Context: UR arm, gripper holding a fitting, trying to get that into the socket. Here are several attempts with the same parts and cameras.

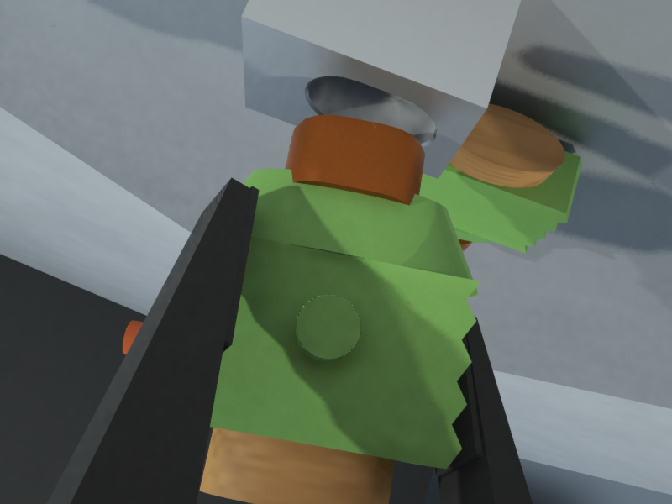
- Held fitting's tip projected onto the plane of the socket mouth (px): [369, 114]

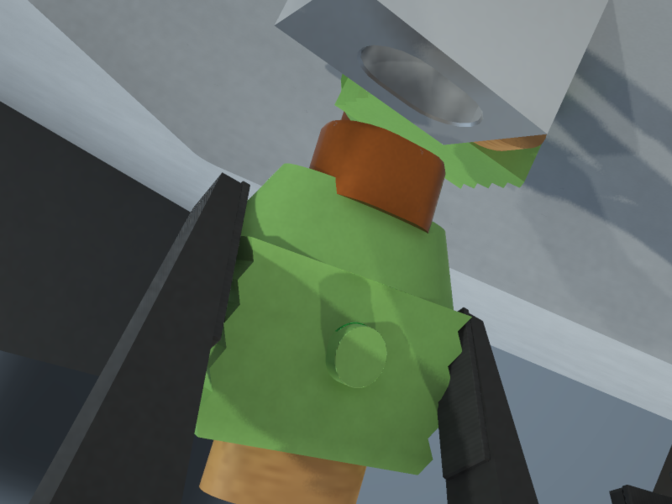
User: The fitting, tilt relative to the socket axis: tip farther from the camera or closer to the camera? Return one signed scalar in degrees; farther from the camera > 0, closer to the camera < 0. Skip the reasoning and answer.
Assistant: 0
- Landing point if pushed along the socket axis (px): [413, 89]

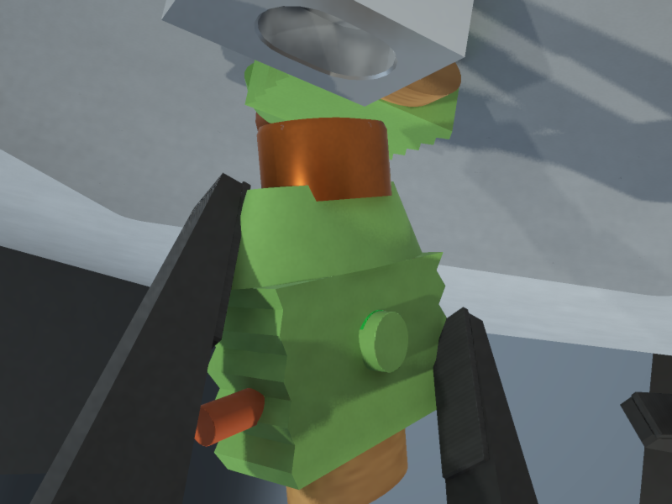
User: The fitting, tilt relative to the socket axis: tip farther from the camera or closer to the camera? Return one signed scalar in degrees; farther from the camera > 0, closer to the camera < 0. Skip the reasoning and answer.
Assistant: -14
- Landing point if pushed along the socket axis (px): [337, 52]

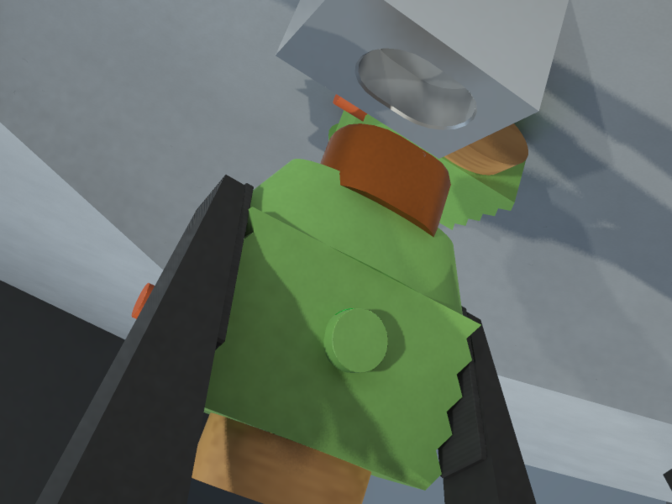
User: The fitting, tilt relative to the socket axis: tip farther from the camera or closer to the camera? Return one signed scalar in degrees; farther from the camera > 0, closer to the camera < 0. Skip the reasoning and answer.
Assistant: -1
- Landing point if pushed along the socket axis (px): [415, 92]

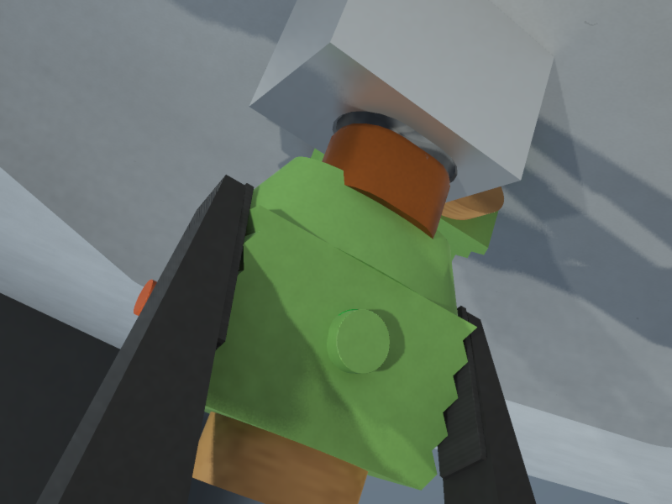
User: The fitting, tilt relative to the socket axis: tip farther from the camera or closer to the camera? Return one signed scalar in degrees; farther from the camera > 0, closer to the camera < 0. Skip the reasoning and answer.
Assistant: 0
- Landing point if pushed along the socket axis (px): [394, 152]

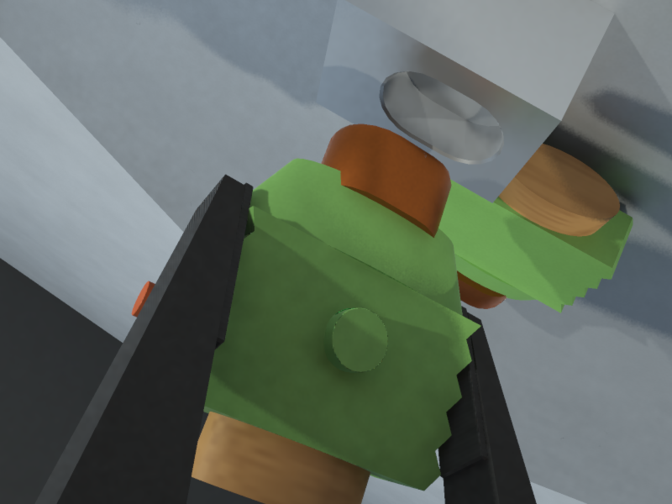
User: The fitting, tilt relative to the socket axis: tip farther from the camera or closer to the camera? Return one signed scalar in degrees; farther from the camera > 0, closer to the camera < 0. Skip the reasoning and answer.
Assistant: -4
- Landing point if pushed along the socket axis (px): [417, 120]

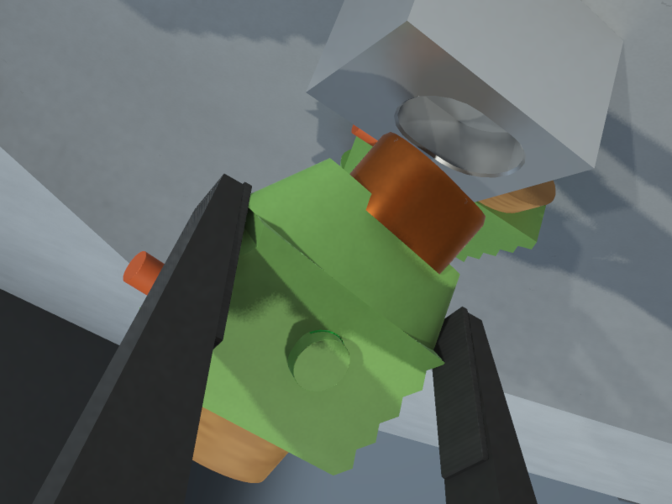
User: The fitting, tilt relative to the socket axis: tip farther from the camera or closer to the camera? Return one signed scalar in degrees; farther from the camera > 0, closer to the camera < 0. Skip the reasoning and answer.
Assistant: -21
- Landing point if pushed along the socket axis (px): [451, 133]

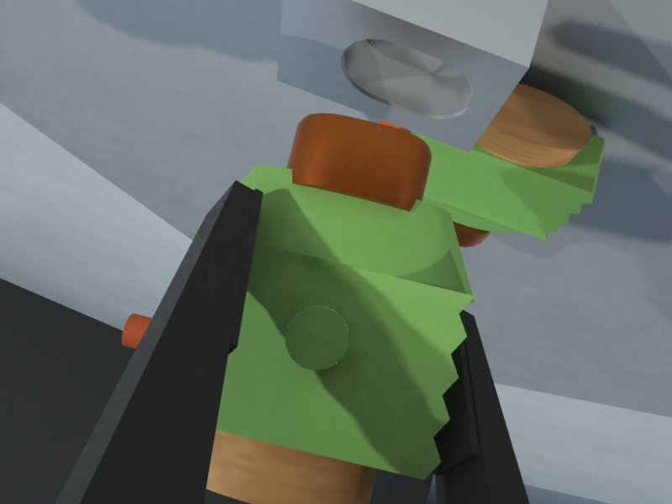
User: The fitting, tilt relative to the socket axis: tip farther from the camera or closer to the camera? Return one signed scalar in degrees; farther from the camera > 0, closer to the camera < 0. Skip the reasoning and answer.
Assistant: -11
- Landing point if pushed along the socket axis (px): [389, 73]
